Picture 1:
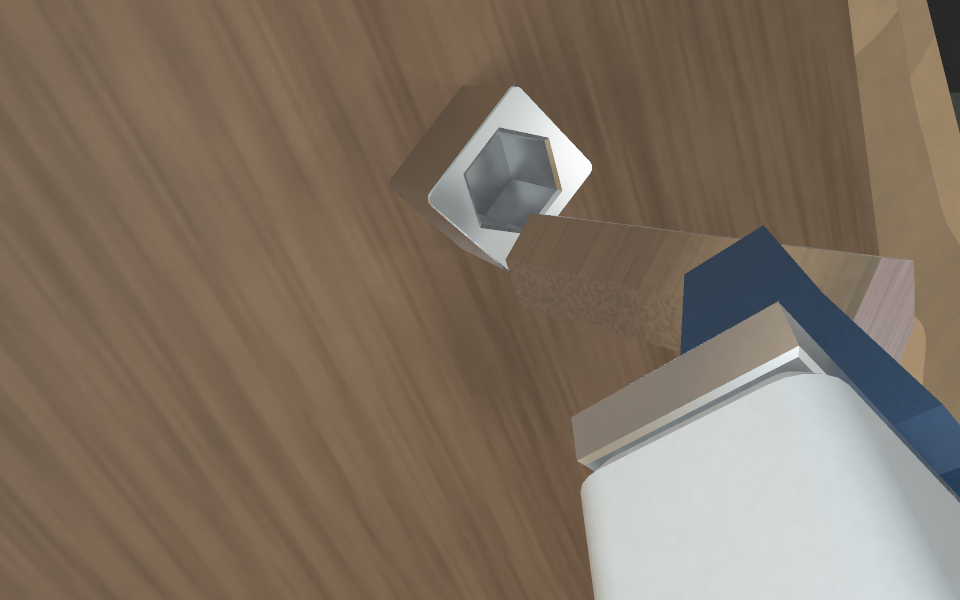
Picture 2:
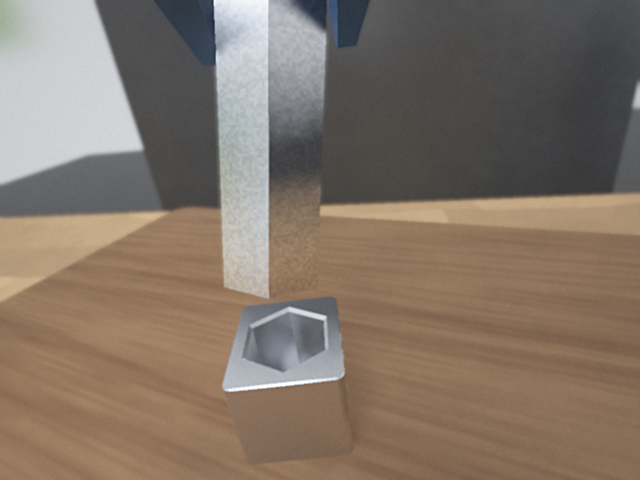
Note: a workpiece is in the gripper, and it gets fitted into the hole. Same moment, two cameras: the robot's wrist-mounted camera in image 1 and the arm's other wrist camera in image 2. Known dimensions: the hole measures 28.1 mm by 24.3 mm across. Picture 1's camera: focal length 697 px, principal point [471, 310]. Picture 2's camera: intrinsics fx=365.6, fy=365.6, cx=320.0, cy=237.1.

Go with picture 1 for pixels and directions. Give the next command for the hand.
Tilt the workpiece's back end 7° toward the bottom of the picture and 13° nearer to the camera, pivoting on its tip. Move the workpiece 15.7 mm toward the top of the picture and 3.0 mm further from the camera. Then guide it straight in.
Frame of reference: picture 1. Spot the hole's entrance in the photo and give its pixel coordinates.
[514, 182]
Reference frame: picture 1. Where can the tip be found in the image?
[545, 261]
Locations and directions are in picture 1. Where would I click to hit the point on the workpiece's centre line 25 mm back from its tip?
[632, 278]
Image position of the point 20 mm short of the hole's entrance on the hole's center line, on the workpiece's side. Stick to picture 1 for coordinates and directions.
[552, 192]
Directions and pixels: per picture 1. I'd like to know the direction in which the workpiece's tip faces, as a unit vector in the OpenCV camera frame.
[-0.62, -0.19, 0.76]
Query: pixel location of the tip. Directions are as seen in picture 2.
[273, 278]
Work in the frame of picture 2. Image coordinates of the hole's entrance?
[286, 336]
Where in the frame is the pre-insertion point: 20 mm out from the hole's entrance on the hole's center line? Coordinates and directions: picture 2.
[275, 283]
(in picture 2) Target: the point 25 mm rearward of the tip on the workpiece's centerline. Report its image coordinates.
[273, 173]
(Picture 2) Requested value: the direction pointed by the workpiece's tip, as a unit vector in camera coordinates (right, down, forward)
[-0.03, 0.97, 0.25]
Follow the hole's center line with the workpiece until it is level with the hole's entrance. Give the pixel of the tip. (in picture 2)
[293, 373]
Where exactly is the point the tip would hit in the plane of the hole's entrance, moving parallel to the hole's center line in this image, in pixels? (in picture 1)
[486, 236]
